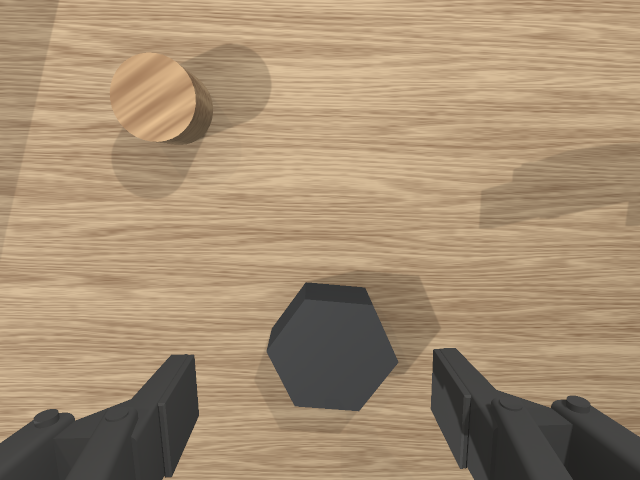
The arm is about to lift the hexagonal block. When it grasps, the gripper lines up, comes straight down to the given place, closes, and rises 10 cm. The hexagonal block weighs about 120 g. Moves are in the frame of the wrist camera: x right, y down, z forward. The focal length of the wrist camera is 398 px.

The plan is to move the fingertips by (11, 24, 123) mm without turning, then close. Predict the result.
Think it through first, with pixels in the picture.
Open fingertips: (276, 350) and (392, 347)
Their height above the table: 19 mm
Way in: a finger hits the hexagonal block at (272, 345).
Answer: A finger hits the hexagonal block on the way in.
